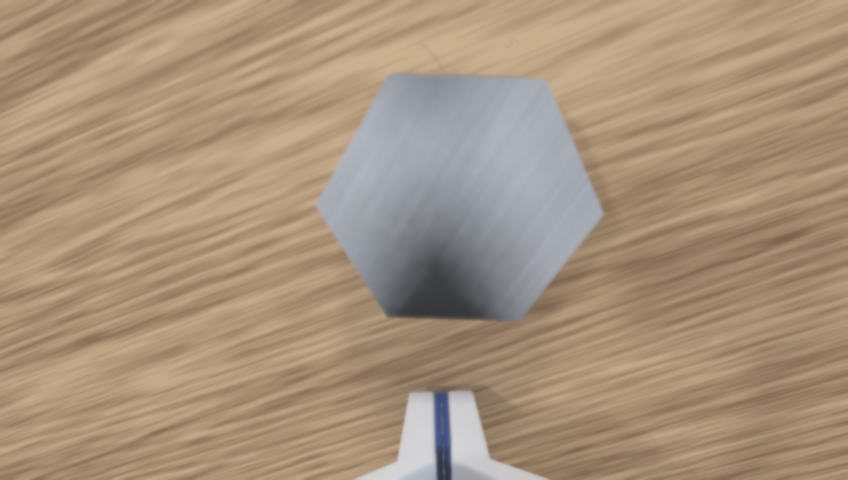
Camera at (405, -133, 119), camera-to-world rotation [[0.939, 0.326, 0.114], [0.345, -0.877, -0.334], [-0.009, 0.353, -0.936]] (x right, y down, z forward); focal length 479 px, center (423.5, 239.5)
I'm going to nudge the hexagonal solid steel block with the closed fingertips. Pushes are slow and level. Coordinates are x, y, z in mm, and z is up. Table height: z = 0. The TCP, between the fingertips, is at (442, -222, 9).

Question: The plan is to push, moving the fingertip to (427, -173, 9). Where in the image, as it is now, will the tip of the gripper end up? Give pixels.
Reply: (456, 256)

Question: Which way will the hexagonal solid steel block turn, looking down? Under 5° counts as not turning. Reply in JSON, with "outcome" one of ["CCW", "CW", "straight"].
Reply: {"outcome": "straight"}
